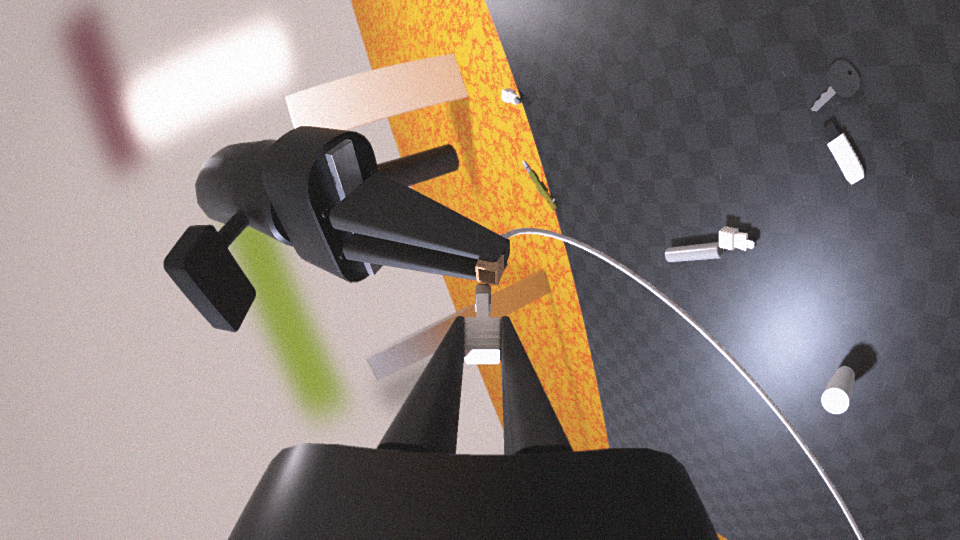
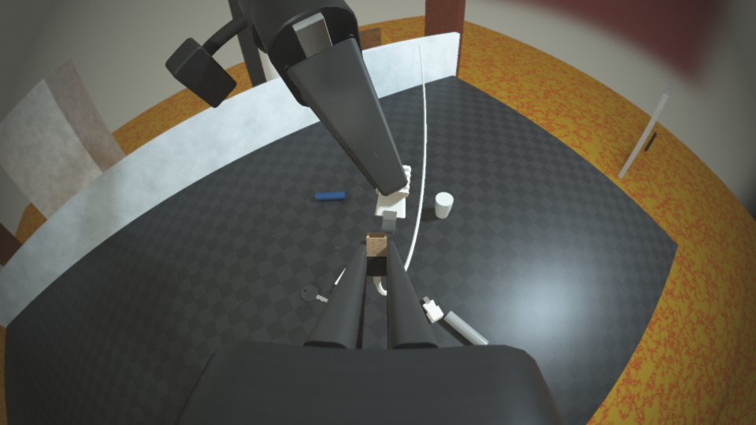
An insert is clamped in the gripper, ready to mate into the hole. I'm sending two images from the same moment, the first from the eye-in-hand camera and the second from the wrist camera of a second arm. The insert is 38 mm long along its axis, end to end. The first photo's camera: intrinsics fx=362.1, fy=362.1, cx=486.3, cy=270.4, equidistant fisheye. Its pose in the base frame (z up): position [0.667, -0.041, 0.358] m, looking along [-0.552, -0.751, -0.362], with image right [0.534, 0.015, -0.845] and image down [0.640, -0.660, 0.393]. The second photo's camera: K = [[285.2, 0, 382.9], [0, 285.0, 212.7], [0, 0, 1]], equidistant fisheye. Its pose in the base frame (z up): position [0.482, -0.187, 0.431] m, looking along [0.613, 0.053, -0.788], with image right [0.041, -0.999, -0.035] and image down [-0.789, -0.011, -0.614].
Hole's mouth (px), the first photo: [486, 276]
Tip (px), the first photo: [483, 286]
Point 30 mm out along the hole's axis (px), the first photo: [466, 325]
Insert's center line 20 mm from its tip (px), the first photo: [482, 321]
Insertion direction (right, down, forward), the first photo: [0.30, -0.71, 0.63]
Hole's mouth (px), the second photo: [376, 235]
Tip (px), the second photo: [388, 233]
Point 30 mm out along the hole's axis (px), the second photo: [376, 183]
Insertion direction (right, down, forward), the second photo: [0.00, 0.98, 0.20]
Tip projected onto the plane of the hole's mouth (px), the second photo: [388, 236]
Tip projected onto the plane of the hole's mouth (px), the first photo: [484, 284]
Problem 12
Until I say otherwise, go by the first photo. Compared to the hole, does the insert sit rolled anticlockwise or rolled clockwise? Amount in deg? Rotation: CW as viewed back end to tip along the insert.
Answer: 2° clockwise
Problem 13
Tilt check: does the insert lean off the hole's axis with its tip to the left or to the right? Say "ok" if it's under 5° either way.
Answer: Left
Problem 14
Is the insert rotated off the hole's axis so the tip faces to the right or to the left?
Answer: Left
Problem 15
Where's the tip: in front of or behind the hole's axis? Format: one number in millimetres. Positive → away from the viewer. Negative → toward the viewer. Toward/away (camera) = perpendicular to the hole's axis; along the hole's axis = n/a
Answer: 6.7
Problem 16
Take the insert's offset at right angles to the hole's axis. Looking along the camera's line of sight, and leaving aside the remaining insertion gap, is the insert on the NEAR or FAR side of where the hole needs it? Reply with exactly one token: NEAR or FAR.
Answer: FAR
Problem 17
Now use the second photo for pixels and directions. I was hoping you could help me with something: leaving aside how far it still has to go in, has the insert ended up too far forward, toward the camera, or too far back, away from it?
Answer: forward
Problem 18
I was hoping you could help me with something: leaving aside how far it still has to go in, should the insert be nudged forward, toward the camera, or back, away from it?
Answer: back
